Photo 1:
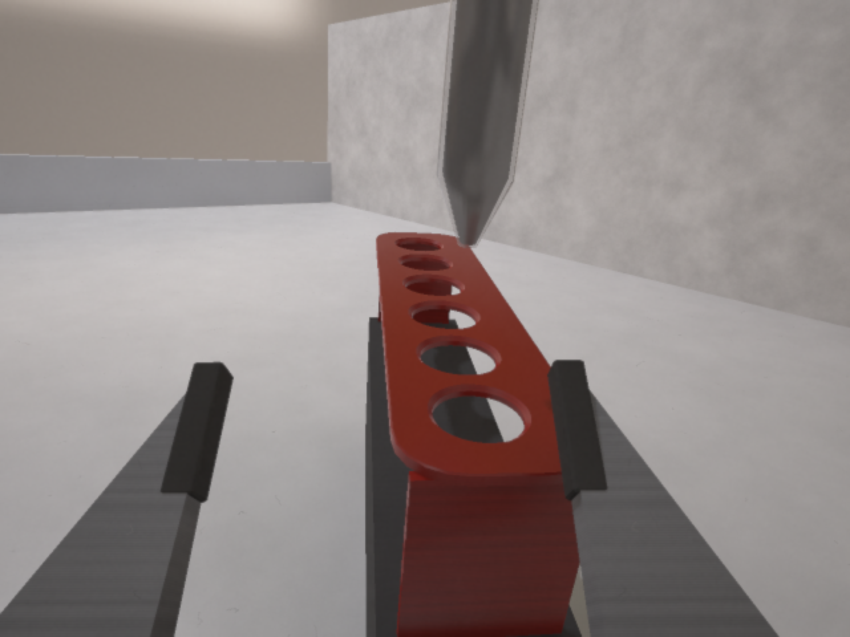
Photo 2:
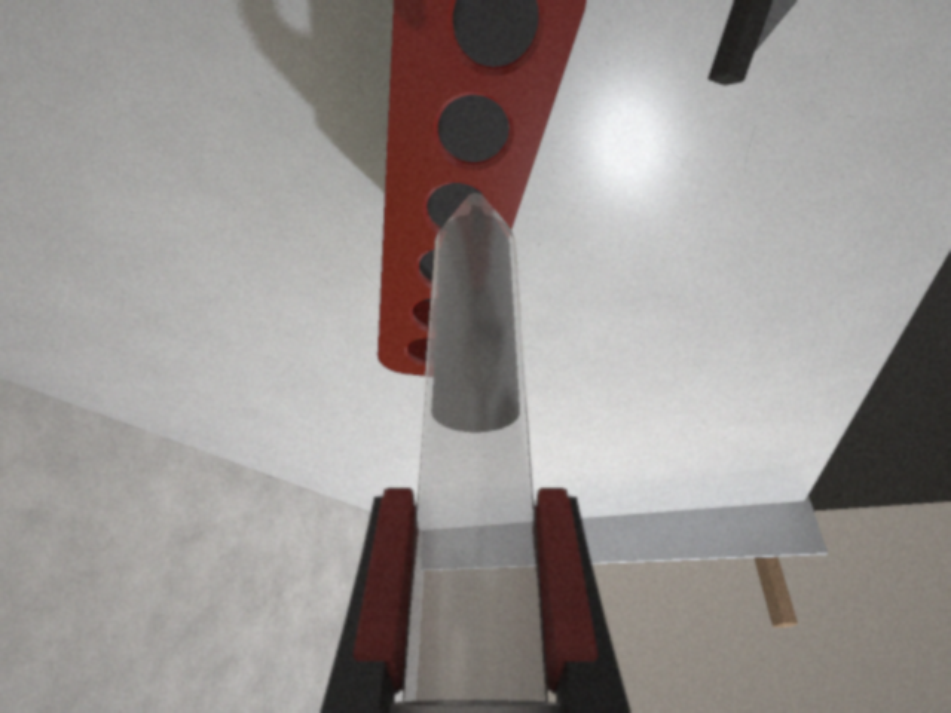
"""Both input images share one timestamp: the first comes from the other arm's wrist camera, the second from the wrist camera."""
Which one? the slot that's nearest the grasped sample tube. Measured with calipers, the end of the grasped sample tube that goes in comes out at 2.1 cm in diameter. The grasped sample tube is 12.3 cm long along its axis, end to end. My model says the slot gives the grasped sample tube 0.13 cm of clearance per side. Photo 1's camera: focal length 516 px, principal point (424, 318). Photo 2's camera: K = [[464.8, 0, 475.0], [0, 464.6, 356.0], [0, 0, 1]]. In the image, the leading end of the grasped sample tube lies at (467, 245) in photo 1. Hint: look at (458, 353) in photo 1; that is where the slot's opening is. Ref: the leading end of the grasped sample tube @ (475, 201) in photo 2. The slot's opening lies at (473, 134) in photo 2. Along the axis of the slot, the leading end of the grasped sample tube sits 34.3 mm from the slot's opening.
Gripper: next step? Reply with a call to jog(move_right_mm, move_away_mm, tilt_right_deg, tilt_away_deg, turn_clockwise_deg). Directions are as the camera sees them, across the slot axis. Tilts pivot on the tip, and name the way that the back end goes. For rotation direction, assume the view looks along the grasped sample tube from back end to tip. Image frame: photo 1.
jog(0.8, 0.0, 0, 0, 0)
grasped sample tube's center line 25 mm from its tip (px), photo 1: (477, 153)
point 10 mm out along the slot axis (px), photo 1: (461, 324)
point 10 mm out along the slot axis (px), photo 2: (473, 151)
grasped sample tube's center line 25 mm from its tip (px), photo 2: (475, 263)
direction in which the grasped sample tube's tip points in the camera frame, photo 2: [0.00, -0.82, 0.57]
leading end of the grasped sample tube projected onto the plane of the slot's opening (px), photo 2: (475, 135)
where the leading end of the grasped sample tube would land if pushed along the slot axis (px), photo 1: (455, 353)
